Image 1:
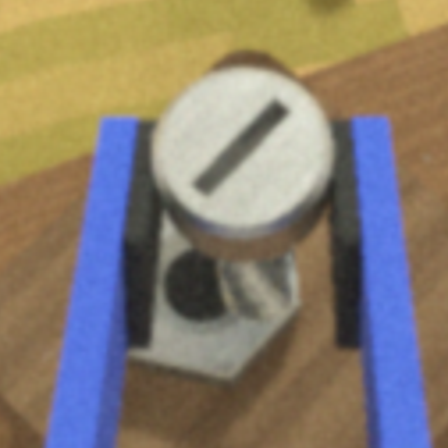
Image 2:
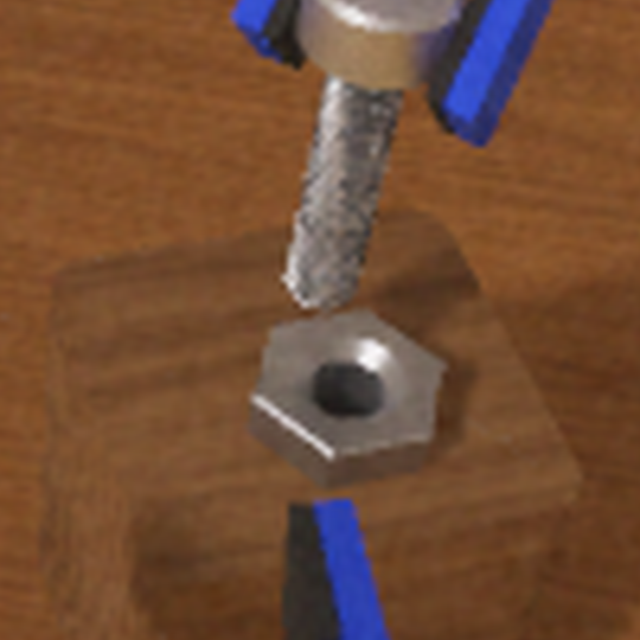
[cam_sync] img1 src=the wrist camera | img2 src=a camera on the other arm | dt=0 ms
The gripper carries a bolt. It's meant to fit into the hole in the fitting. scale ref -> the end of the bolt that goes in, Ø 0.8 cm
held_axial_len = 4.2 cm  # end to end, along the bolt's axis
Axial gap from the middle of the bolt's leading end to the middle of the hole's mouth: 8 mm
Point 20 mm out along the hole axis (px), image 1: [193, 223]
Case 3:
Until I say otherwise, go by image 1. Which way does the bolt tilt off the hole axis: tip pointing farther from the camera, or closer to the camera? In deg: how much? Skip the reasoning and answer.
0 deg
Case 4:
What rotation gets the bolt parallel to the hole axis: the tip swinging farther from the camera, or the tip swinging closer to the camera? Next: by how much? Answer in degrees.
0 deg
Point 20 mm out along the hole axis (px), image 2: [378, 246]
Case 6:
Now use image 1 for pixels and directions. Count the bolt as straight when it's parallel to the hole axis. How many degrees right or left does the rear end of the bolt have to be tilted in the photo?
2° right.
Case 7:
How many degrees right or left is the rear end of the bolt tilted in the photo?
2° left.
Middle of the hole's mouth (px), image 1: [200, 279]
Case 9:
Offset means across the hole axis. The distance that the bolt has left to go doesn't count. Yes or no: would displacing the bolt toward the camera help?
No
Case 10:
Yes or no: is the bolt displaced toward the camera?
Yes
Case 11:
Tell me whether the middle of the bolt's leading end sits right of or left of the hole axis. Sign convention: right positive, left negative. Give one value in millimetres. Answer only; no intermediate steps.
6
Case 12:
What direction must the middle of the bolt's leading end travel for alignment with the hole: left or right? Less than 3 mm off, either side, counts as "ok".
Left
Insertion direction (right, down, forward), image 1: [0.00, 0.45, 0.90]
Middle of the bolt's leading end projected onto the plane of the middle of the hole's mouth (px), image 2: [311, 336]
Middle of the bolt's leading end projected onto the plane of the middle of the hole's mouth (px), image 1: [259, 307]
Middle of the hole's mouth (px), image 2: [350, 378]
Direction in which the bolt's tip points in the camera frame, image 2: [-0.06, 0.67, 0.74]
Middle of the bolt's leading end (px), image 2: [320, 284]
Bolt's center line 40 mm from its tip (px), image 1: [242, 155]
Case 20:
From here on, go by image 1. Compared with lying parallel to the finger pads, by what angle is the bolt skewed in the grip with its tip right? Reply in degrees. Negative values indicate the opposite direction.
2
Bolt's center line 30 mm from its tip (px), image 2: [367, 71]
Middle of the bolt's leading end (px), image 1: [259, 287]
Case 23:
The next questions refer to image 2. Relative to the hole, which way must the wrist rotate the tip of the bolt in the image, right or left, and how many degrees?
Right, 2 degrees
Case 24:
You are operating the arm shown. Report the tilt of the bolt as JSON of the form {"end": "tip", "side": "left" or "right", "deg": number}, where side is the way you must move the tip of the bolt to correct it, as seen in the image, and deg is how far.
{"end": "tip", "side": "right", "deg": 2}
